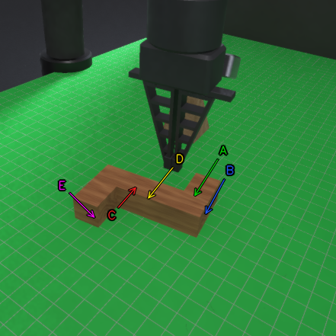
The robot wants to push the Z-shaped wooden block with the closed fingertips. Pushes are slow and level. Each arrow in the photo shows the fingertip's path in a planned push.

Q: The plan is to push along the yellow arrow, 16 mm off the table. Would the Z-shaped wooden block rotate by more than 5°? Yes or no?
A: No

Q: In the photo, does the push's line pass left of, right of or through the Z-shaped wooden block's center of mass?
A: Through it

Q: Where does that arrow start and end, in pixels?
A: From [172, 167] to [148, 197]
